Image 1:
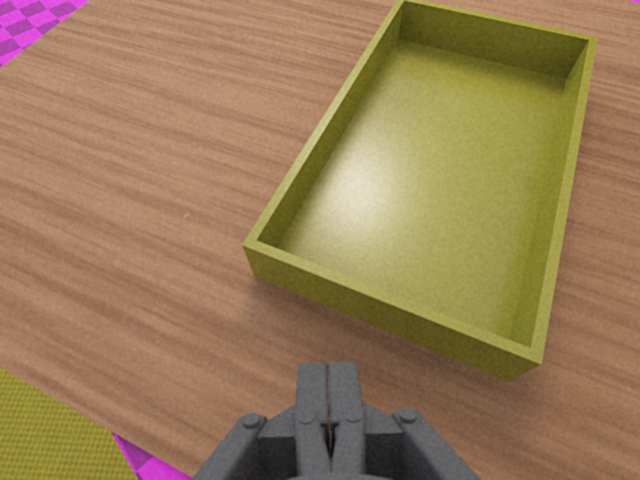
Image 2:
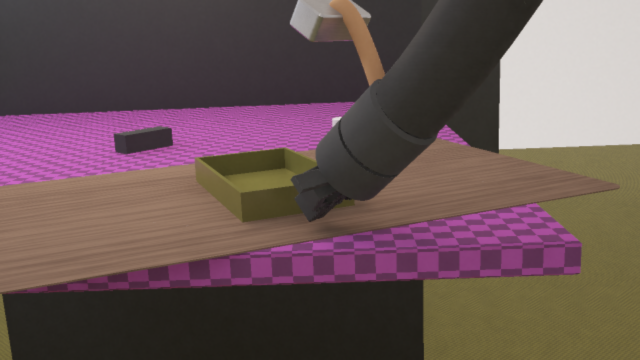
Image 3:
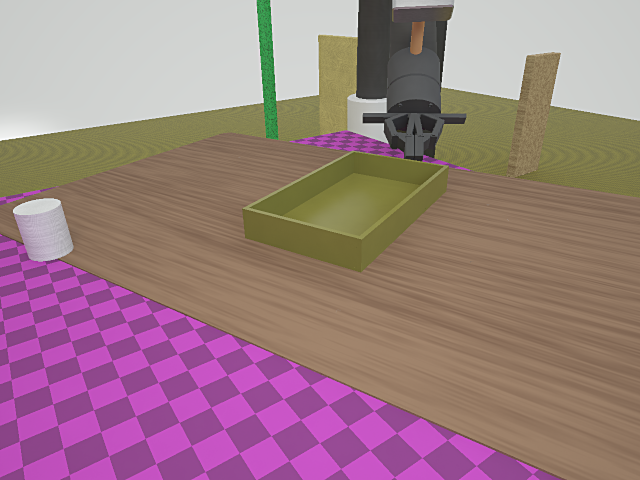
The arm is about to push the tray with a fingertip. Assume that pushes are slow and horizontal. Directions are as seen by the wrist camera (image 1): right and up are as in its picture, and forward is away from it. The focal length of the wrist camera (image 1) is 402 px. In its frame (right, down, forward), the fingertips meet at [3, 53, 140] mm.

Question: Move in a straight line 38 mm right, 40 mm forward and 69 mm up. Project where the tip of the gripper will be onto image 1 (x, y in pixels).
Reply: [412, 206]

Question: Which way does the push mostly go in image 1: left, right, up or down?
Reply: up

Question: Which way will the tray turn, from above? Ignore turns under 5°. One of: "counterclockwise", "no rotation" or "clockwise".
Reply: no rotation
